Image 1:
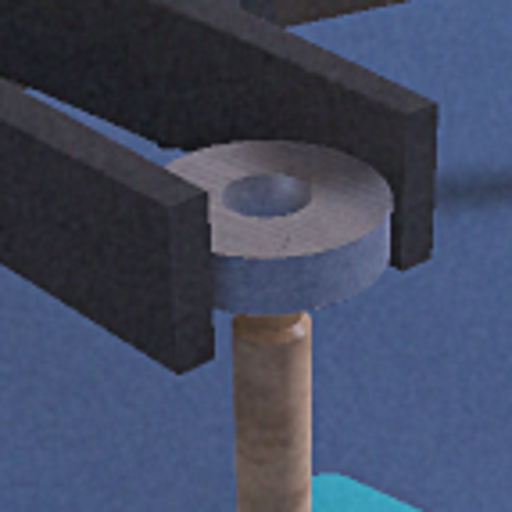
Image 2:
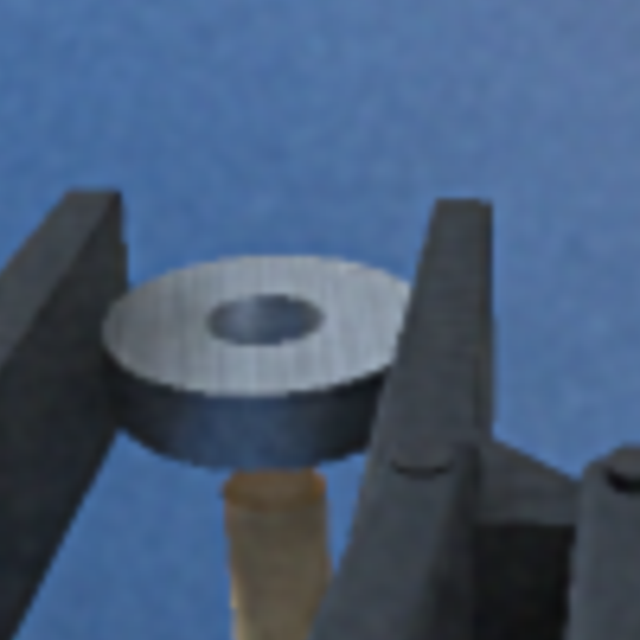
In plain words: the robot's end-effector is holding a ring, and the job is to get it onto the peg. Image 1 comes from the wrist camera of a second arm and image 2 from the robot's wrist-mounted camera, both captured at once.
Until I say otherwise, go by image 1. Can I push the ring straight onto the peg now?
Yes. It's lined up and straight, so push it straight on.
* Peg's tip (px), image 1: x=270, y=314
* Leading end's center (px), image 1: x=266, y=251
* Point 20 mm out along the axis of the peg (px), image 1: x=269, y=178
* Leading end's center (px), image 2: x=269, y=394
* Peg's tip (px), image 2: x=273, y=476
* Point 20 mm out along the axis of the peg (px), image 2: x=261, y=295
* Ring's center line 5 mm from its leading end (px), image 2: x=266, y=348
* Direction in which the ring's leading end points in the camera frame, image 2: [-0.01, 0.96, 0.29]
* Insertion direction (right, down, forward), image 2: [-0.01, 0.95, 0.30]
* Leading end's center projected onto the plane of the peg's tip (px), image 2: x=275, y=478
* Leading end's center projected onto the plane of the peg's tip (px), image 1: x=267, y=314
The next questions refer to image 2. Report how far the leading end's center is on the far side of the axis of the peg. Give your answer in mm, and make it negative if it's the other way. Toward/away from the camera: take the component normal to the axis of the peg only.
-0.4
